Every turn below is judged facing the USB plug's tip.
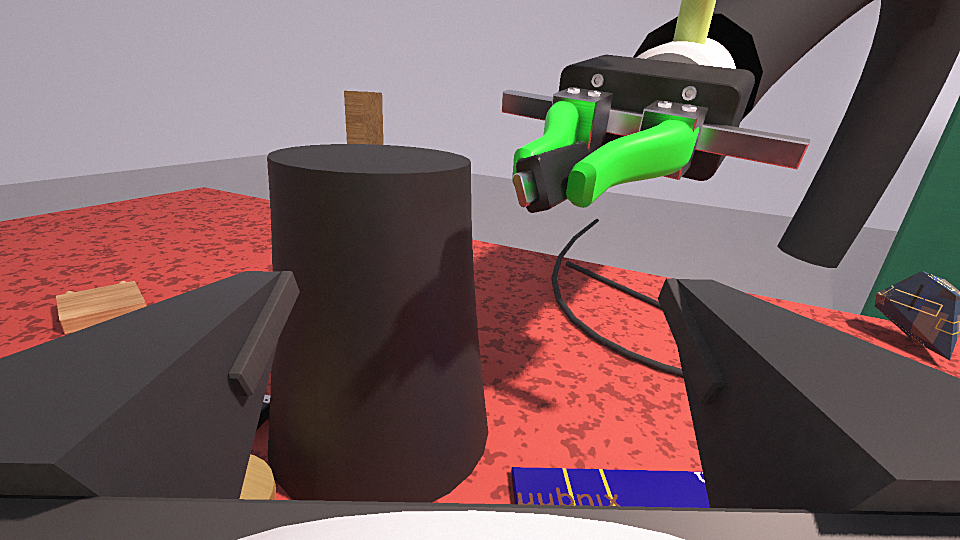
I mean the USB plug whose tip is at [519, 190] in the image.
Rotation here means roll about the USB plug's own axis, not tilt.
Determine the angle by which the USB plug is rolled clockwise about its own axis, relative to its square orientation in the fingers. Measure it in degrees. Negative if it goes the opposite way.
-25

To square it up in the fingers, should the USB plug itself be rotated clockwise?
Yes
